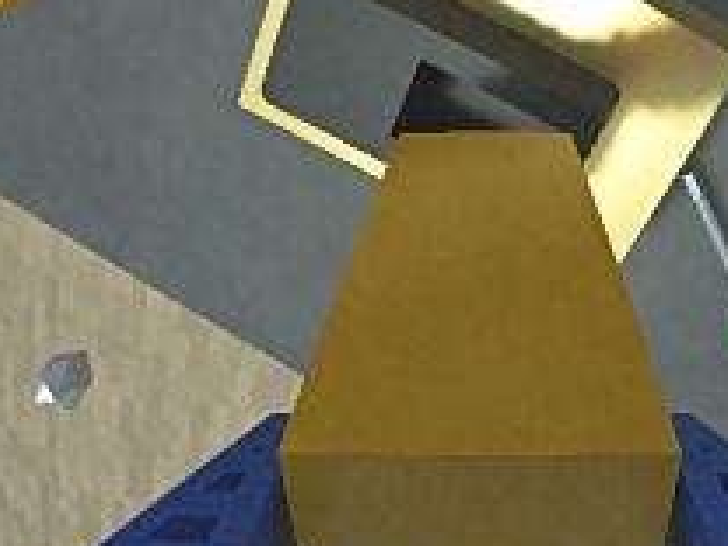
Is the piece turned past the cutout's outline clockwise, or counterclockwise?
counterclockwise

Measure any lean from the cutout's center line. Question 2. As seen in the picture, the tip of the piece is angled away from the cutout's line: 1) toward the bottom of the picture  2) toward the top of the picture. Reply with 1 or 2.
1

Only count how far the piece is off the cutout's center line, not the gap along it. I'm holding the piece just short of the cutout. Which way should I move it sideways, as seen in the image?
Left.

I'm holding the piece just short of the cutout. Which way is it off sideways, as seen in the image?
Right.

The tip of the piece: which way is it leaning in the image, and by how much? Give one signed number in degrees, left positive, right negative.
17°
